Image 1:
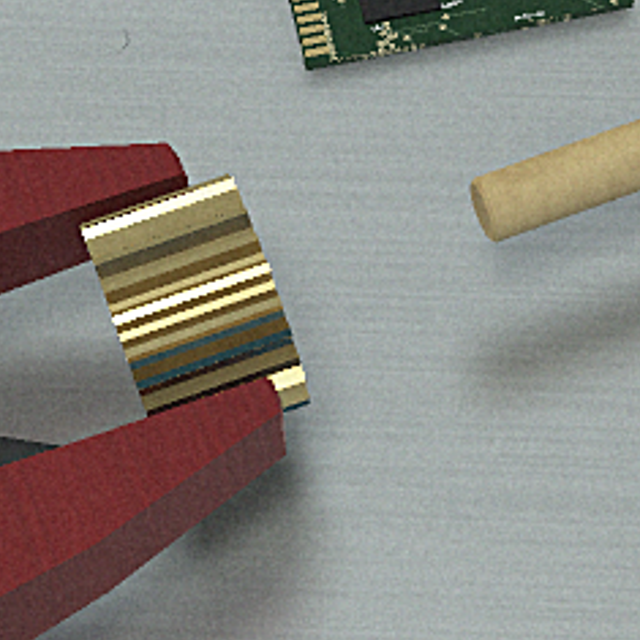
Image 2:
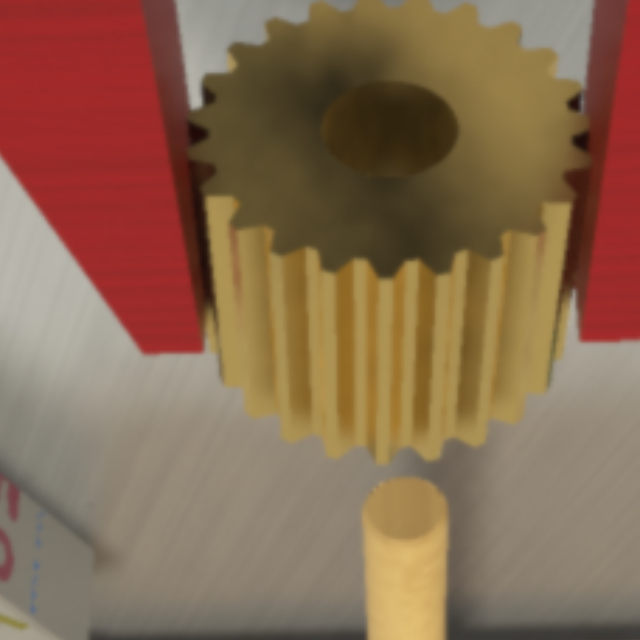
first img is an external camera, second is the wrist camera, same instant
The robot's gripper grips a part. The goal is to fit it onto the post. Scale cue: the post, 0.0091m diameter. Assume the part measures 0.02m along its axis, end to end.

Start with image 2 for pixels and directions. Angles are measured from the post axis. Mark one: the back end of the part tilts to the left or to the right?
right
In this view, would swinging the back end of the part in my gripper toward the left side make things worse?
No
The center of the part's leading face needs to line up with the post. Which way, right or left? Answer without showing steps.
Right
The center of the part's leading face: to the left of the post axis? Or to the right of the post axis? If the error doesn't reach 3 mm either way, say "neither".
neither
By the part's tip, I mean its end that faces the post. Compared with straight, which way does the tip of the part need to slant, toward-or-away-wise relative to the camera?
Away from the camera
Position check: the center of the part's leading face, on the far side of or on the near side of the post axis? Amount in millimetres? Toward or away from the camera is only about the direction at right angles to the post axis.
Near side, 2.7 mm
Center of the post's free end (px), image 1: [481, 211]
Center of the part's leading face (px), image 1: [268, 288]
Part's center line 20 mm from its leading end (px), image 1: [121, 340]
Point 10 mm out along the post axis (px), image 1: [411, 236]
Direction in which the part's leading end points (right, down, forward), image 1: [0.94, -0.33, 0.09]
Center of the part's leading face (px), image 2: [386, 323]
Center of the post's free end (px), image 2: [405, 508]
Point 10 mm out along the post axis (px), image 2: [404, 447]
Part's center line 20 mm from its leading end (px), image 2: [390, 129]
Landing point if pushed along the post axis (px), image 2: [391, 530]
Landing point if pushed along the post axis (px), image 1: [486, 210]
